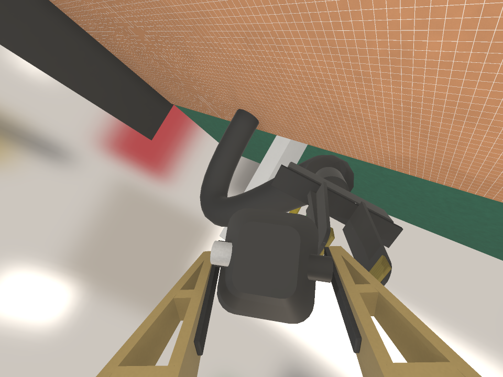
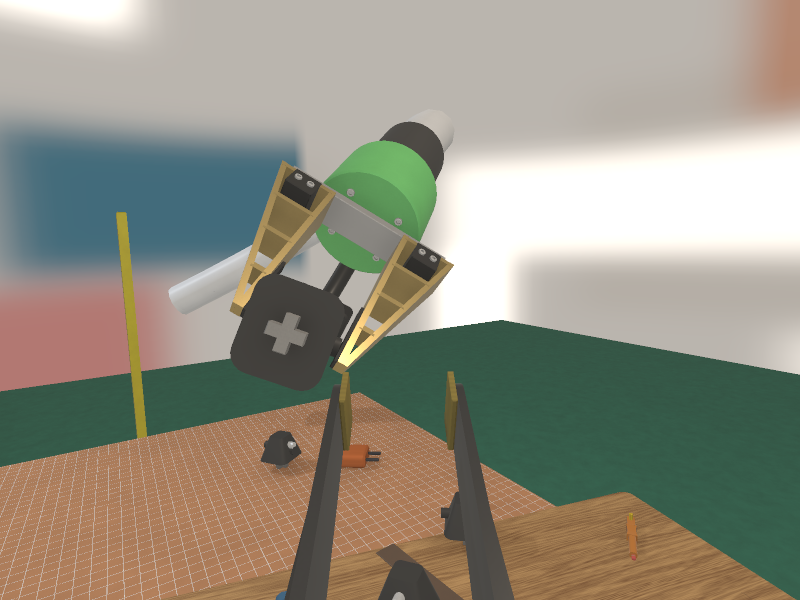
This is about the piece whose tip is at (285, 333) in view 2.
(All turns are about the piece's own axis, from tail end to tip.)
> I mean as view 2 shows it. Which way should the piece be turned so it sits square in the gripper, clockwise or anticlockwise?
Clockwise
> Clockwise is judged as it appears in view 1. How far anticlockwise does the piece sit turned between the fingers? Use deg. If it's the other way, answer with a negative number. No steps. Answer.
-10.0
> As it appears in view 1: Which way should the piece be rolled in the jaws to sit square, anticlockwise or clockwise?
Anticlockwise
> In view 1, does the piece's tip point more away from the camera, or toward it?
Away
